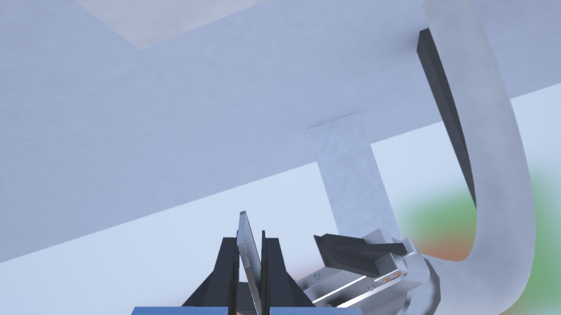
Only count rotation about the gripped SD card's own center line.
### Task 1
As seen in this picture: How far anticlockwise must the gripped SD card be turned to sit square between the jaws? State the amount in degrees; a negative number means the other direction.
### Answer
-16.6

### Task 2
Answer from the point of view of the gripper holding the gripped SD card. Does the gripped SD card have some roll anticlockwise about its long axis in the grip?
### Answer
yes
